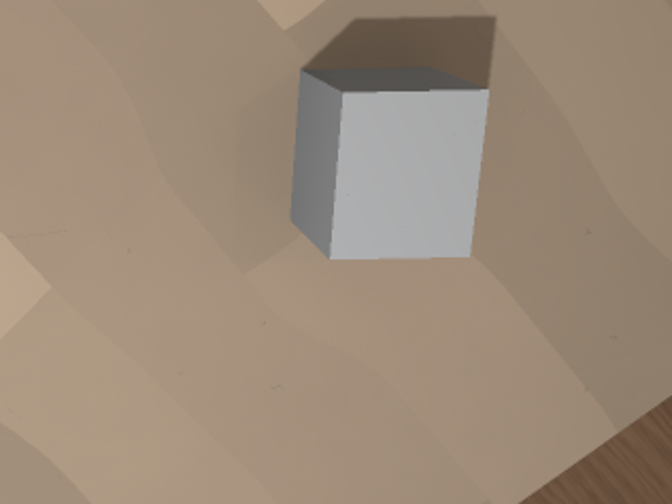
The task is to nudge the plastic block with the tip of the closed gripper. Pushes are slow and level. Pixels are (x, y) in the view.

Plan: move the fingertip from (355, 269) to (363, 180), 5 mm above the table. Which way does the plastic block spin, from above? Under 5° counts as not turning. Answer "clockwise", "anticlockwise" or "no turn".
no turn
